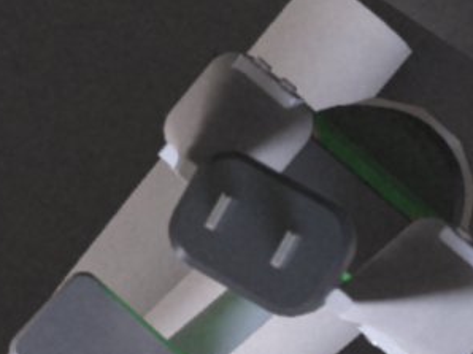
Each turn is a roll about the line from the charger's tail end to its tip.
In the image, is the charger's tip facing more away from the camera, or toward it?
Toward
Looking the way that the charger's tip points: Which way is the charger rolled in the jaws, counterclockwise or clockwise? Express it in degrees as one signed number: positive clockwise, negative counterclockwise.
11
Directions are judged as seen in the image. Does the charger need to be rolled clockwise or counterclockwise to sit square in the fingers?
Clockwise
